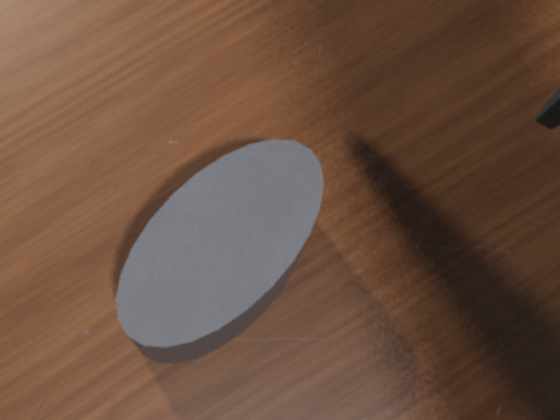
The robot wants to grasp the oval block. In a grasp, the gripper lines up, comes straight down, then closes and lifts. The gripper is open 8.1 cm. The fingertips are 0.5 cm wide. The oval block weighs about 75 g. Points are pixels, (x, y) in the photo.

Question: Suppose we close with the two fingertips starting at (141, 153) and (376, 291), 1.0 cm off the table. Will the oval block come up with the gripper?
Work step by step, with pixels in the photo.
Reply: Way in: clear.
The fingers overlap it by 3.5 cm from their tips.
Width at the pads: 3.3 cm
Once gripped, the pads press on it about 10° from head-on.
Weight: about 75 g
Center of mass: (221, 258), 1.8 cm horizontally from the middle of where it's gripped
The pads can hold that.
Answer: Yes.
